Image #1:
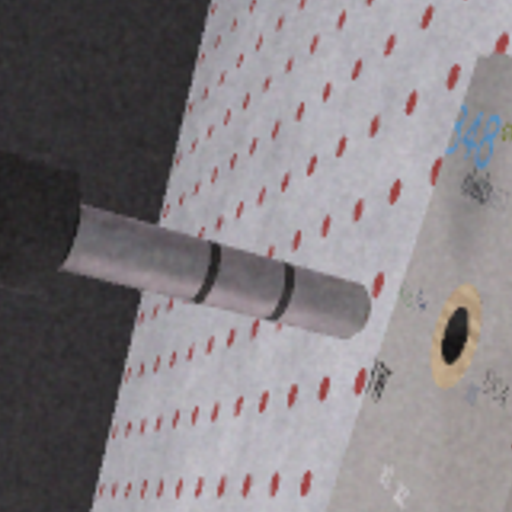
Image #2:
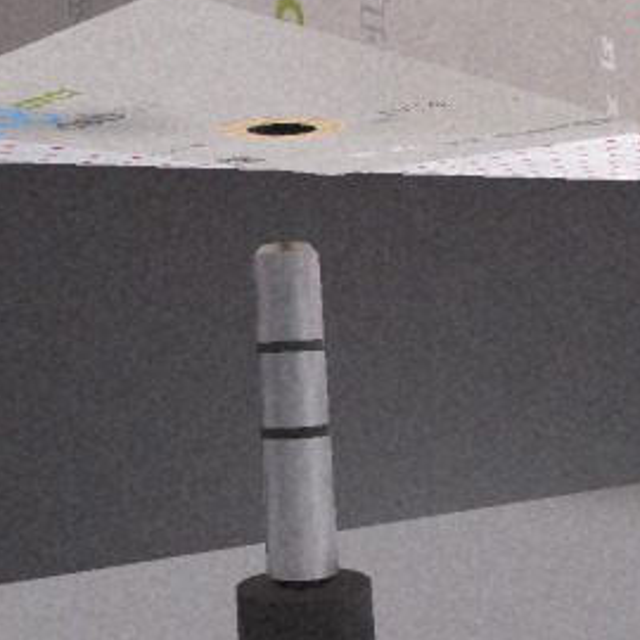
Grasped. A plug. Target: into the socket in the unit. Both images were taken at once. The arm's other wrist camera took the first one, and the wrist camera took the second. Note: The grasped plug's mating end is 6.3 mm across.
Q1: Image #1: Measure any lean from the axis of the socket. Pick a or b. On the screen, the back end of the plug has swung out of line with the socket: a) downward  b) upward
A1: b

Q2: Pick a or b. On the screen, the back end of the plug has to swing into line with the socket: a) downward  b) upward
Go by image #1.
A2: a

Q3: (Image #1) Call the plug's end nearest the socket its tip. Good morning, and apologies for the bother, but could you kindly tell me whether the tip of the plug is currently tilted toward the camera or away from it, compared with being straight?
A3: Away

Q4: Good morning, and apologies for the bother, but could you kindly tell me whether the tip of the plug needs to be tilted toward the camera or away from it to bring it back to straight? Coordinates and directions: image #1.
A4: Toward

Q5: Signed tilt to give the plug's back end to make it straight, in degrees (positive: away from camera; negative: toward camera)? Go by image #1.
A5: +5.2°
